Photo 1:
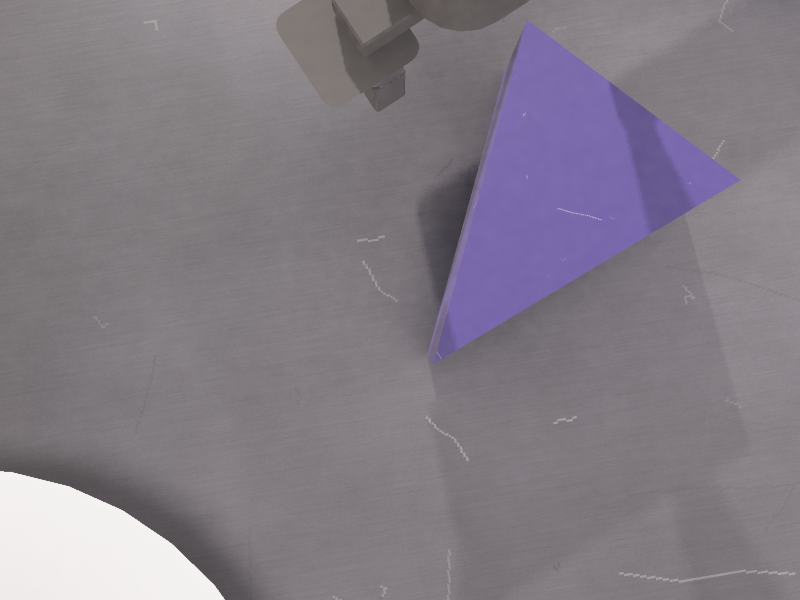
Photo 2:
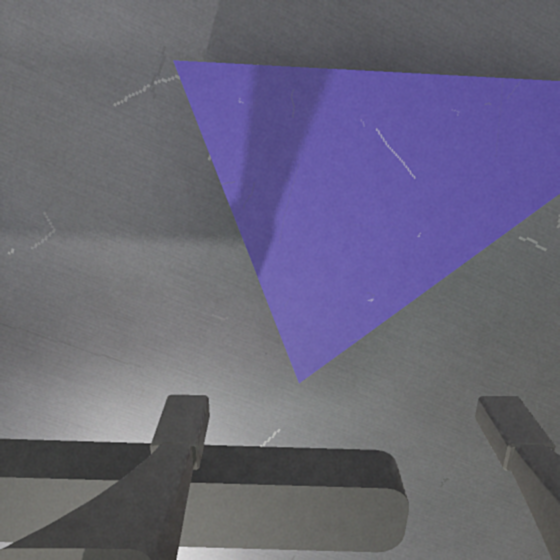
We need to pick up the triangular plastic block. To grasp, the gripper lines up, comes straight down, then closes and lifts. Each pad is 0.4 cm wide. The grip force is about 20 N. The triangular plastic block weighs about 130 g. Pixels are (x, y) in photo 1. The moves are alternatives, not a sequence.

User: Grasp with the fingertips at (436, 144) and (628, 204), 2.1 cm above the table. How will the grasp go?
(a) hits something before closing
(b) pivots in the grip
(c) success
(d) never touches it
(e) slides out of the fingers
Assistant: a

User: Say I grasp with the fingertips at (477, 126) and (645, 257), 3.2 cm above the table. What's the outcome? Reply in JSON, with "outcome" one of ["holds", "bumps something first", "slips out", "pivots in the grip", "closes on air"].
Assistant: {"outcome": "holds"}

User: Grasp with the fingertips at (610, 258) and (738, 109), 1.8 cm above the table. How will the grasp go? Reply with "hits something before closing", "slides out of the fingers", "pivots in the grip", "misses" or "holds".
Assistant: hits something before closing

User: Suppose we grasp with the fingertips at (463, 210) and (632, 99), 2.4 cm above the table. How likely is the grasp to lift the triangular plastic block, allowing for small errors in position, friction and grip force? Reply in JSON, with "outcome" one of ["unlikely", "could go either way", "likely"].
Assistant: {"outcome": "could go either way"}
